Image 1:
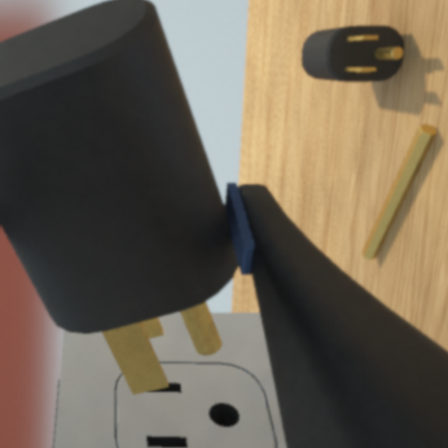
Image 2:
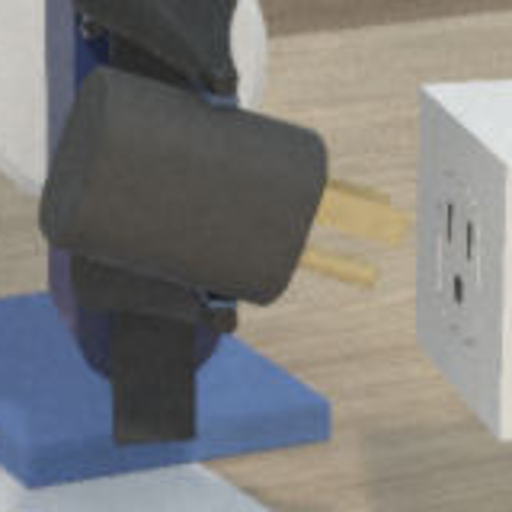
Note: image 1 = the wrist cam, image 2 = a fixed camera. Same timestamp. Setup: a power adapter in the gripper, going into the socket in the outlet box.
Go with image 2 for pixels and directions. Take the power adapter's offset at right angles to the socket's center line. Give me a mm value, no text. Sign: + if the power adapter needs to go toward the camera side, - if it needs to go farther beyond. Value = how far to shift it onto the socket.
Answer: -2.0
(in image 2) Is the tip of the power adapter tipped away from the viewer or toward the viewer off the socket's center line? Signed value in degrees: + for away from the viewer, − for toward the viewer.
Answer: 8
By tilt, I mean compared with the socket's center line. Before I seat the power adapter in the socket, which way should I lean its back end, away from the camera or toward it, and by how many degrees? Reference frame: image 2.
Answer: Away from the camera, by 8 degrees.
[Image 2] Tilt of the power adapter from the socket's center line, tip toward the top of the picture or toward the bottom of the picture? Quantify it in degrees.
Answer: 19° down
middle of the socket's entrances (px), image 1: [192, 414]
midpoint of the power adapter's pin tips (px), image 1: [177, 355]
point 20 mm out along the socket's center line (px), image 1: [199, 335]
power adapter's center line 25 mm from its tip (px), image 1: [129, 247]
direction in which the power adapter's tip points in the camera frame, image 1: [0.39, 0.80, 0.45]
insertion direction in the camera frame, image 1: [0.05, 0.84, 0.54]
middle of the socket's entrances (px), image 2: [458, 258]
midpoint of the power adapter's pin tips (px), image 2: [385, 247]
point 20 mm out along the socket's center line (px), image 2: [352, 265]
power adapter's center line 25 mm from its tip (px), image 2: [259, 209]
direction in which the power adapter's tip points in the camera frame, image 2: [0.88, 0.28, 0.38]
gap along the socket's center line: 14.2 mm
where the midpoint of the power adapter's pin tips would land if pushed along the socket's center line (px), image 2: [460, 242]
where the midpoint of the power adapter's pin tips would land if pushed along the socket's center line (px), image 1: [173, 409]
